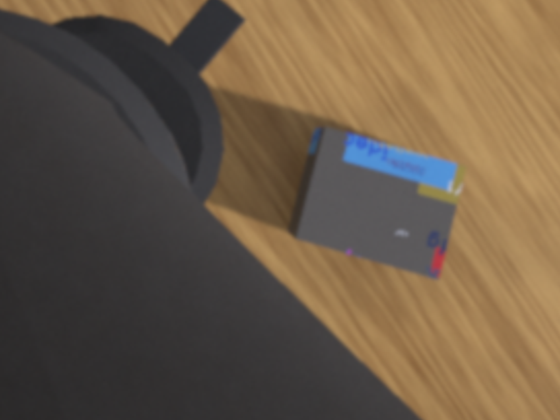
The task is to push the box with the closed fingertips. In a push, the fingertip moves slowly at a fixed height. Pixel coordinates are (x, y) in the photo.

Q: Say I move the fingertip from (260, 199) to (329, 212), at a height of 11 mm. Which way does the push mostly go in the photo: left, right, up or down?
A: right

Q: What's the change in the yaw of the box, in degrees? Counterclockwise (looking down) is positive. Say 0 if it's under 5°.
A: 11
